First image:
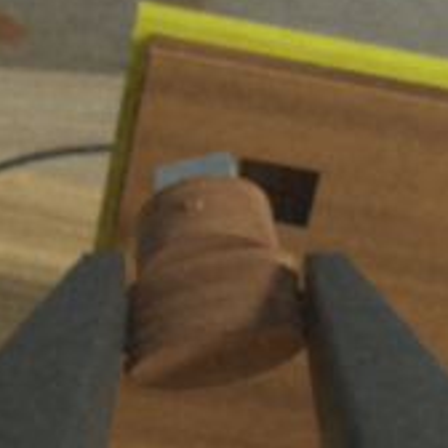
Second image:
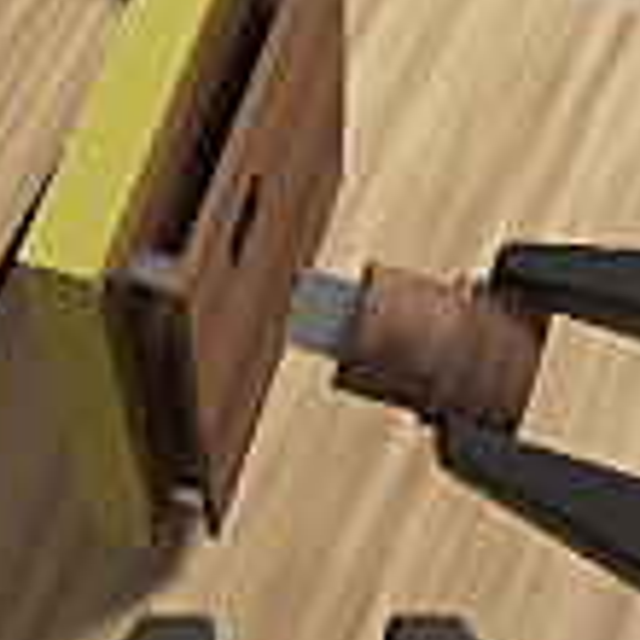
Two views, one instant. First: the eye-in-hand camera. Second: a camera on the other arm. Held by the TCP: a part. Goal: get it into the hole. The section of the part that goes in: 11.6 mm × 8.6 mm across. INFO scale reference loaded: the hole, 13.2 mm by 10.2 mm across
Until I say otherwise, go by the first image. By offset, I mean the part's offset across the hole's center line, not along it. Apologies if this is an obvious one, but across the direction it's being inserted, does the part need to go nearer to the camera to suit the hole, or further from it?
further
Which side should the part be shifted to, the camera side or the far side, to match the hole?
The far side, 9 mm.
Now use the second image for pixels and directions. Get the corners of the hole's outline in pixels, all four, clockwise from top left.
x=256, y=170, x=258, y=205, x=233, y=275, x=229, y=241
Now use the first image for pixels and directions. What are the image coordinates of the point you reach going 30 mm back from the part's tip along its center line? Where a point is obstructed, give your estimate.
x=213, y=314
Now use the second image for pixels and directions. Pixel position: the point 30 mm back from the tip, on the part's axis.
x=480, y=362
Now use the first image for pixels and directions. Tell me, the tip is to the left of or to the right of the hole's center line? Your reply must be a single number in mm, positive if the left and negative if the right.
11
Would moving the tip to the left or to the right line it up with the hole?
Right
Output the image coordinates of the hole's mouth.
x=274, y=193
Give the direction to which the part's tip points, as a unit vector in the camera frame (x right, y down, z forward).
[-0.07, -0.49, 0.87]
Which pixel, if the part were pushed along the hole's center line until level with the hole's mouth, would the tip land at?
x=196, y=154
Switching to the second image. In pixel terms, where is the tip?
x=286, y=304
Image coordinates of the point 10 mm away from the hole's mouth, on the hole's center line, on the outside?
x=307, y=238
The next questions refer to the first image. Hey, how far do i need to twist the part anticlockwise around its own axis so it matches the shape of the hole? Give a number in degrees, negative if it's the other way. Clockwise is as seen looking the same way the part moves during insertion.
-26
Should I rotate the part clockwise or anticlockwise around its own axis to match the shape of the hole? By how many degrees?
Clockwise, 26°
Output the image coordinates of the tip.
x=198, y=179
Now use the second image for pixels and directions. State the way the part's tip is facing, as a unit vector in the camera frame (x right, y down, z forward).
[-0.95, -0.29, -0.08]
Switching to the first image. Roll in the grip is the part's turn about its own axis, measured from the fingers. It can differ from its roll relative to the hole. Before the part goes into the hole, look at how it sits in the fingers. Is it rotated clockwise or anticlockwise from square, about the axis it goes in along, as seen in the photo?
It's rotated anticlockwise from square.
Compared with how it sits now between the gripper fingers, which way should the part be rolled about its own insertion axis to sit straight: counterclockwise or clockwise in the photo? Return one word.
clockwise
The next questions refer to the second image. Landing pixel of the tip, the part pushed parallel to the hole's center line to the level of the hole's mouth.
x=214, y=285
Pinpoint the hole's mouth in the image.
x=244, y=223
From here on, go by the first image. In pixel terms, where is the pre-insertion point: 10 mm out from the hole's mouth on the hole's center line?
x=281, y=218
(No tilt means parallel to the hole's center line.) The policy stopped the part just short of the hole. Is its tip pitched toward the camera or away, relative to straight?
Its tip is pitched toward the camera.
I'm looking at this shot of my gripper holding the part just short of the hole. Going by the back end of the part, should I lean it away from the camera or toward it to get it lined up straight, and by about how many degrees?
Toward the camera, 14°
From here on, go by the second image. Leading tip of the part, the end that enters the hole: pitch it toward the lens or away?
Away
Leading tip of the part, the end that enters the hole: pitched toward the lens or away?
Toward the lens
